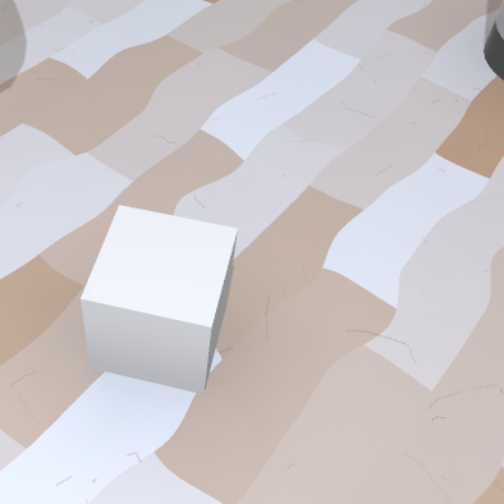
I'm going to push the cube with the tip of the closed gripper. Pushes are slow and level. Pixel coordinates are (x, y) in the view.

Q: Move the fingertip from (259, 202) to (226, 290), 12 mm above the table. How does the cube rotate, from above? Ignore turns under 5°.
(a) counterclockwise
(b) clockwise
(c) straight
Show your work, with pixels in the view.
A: In the view, it goes mostly down.
The center of mass is at (161, 300). Projected to the push's height, it's at (161, 312).
The push's line passes right of the center of mass.
Pushing down, right of the center of mass, turns it clockwise.
Answer: b
